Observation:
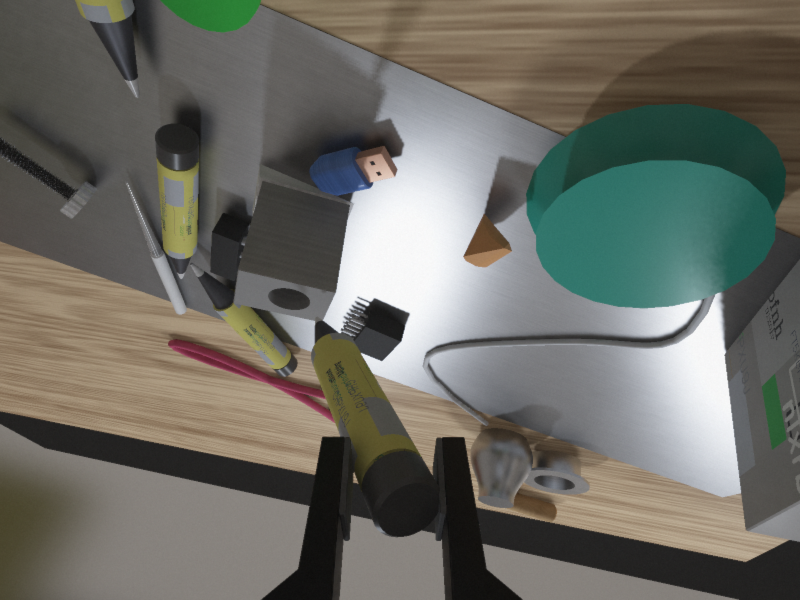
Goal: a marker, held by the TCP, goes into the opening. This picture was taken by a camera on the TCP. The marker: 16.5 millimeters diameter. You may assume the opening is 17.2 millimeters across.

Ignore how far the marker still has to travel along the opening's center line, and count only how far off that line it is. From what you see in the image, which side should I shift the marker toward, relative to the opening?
The left

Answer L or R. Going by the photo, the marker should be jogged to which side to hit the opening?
L

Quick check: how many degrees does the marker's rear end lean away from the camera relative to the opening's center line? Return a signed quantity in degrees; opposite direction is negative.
-41.7

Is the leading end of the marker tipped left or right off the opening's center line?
Left

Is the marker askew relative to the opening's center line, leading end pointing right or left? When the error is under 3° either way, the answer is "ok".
Left

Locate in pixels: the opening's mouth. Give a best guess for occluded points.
[289, 299]

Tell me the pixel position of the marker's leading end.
[317, 318]

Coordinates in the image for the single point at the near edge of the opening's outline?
[290, 288]

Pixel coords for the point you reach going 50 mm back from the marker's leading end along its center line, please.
[345, 377]

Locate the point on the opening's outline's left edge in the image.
[268, 295]

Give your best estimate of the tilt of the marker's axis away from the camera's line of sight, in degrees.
24.7°

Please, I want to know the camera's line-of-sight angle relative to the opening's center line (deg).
60.5°

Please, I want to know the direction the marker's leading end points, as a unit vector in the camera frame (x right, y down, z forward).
[-0.32, -0.35, 0.88]

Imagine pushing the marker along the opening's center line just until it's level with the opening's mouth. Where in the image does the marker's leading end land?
[319, 303]

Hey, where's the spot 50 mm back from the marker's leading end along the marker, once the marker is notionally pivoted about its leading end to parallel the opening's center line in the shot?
[295, 440]

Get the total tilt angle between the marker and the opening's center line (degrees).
43.2°
